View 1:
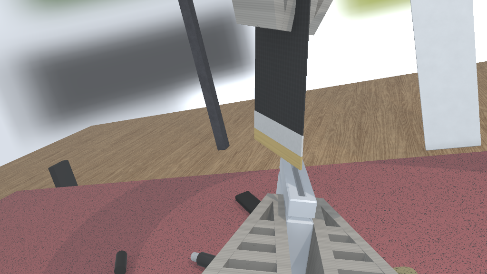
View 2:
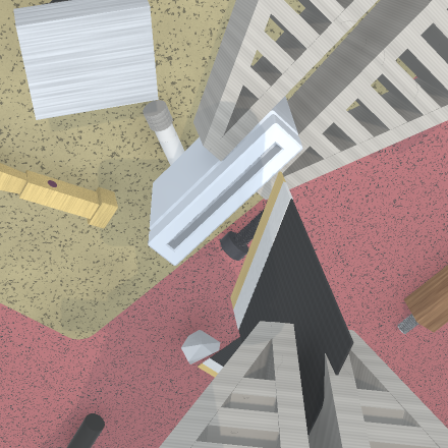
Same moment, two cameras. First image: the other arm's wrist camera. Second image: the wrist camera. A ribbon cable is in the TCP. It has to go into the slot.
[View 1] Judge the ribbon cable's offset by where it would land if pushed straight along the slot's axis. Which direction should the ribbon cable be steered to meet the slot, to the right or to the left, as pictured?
It should be steered to the right.
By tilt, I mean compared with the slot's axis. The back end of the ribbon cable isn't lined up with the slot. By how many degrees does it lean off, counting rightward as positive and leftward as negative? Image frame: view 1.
-4.8°
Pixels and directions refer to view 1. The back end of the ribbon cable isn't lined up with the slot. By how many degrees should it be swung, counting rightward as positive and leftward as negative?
+4.8°
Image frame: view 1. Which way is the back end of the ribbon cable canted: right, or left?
It's canted left.
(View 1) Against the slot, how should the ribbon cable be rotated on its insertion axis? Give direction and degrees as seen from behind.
Clockwise 26.6°
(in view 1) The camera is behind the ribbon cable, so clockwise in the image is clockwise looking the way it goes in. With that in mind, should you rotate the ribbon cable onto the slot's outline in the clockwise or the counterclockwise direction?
Rotate it in the clockwise direction.
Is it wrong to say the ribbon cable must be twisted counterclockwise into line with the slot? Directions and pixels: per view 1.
Yes
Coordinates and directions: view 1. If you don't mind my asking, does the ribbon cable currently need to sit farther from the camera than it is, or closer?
farther
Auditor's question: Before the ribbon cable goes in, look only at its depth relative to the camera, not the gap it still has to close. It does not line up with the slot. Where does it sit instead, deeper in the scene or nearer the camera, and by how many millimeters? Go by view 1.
Nearer the camera, 1.4 mm
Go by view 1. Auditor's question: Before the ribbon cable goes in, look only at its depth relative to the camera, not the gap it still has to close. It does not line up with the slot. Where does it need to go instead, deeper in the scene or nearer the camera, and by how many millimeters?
Deeper in the scene, 1.4 mm
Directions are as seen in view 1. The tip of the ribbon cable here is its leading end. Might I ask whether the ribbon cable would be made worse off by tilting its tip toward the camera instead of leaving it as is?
No
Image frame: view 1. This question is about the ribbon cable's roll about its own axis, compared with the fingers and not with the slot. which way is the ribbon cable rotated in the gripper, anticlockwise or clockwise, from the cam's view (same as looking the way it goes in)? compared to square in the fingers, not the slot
clockwise
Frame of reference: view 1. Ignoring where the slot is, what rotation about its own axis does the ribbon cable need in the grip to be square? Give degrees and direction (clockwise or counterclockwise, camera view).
11.9° counterclockwise
